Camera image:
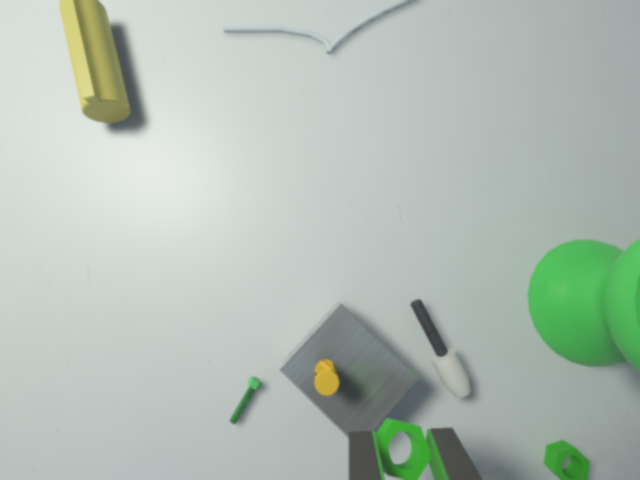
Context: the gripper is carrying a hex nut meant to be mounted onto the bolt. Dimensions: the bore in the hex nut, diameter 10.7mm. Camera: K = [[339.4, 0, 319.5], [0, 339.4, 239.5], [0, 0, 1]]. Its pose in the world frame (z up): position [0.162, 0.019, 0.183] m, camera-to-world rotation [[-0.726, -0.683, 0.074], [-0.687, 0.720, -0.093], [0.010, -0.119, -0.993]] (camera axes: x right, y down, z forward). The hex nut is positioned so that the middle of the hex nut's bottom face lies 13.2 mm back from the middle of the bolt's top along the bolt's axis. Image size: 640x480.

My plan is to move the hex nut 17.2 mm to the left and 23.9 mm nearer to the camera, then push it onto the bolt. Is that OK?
No. Tilt the hex nut's tail end 11° to the left and 14° further from the camera, pivoting on its leading end. Then make that move, and push it straight on.
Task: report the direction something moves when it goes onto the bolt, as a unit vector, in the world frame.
[0.00, 0.00, -1.00]
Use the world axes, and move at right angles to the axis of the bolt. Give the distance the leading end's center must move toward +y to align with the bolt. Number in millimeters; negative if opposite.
3.8
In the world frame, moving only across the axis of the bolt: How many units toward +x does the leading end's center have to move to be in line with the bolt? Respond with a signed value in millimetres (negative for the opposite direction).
29.2
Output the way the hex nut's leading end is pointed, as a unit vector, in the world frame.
[-0.11, 0.28, -0.95]
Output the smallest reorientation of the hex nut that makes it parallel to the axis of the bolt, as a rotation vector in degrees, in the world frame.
[-17, -6, 0]
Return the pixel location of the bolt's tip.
[326, 383]
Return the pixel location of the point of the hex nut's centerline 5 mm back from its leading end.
[401, 448]
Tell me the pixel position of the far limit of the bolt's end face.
[330, 395]
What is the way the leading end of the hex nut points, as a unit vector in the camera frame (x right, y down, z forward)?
[-0.12, 0.39, 0.91]
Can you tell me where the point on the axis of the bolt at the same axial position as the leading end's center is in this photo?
[328, 394]
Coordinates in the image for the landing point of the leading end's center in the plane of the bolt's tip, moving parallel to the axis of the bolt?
[388, 429]
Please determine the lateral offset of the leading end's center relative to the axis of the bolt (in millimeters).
29.5 mm
